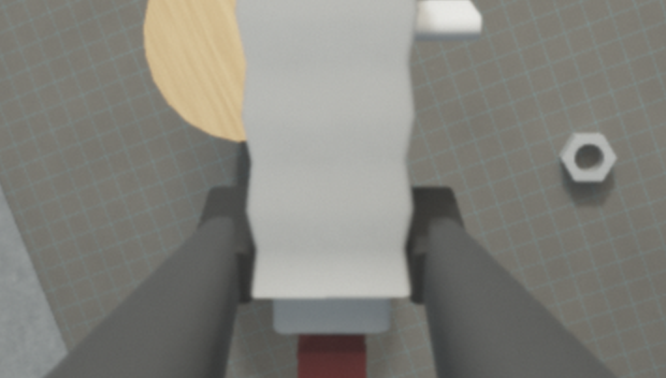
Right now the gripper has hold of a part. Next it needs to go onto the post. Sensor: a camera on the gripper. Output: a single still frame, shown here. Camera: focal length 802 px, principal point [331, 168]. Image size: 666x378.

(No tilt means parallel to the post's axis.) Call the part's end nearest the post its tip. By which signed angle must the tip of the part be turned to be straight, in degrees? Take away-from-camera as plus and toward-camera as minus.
-10°

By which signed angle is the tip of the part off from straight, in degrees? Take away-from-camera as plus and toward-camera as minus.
+10°

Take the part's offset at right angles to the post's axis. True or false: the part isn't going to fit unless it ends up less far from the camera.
False

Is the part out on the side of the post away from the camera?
No
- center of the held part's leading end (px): [332, 294]
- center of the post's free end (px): [331, 320]
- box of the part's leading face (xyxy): [274, 259, 390, 335]
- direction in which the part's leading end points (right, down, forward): [0.01, 0.91, 0.41]
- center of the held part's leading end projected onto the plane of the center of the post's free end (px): [332, 326]
